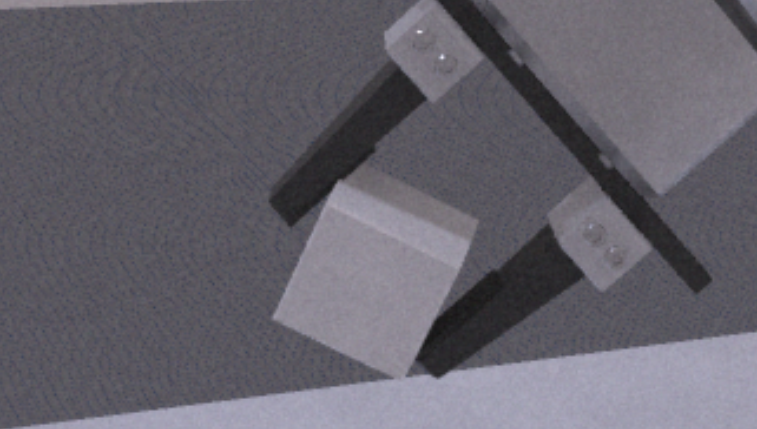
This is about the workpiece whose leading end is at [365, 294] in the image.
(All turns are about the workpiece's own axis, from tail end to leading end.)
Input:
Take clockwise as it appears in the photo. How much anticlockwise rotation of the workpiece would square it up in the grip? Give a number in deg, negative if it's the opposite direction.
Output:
-23
